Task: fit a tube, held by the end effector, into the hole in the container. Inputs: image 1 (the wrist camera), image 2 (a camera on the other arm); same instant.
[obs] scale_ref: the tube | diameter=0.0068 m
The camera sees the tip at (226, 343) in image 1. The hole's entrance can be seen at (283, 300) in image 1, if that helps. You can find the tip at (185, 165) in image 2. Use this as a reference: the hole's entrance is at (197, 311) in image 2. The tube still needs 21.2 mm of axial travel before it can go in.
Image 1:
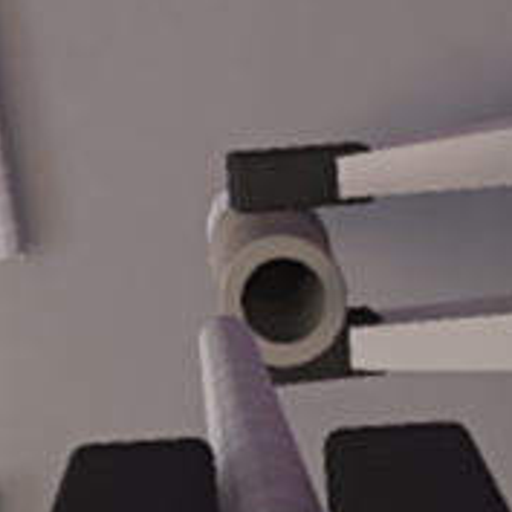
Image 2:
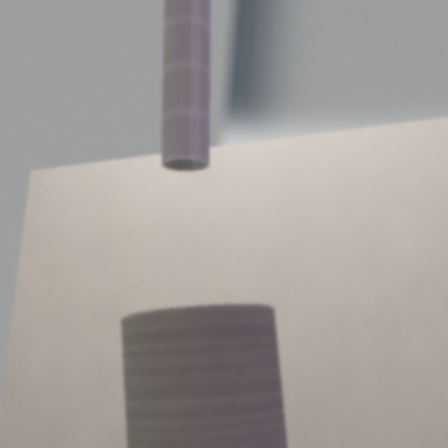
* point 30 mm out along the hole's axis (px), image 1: (299, 356)
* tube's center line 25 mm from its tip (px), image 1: (236, 384)
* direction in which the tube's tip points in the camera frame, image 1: [-0.02, 0.16, 0.99]
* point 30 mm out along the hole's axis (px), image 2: (180, 80)
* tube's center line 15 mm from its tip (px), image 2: (186, 64)
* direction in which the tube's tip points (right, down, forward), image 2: [-0.01, 0.99, -0.15]
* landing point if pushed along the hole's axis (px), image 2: (196, 316)
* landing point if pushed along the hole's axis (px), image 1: (224, 305)
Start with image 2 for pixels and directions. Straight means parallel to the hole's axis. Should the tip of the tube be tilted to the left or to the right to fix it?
The tip should be tilted to the right.
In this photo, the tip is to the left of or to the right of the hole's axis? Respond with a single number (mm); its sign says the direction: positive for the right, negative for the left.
-0.2
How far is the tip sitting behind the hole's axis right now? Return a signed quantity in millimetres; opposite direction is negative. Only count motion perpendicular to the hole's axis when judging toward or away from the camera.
8.4
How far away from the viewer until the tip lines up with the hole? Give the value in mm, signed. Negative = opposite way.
-8.4
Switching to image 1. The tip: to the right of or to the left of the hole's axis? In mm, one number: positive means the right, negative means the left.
-8.4
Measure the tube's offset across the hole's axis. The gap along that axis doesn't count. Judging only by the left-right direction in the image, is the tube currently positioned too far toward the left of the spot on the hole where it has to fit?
Yes
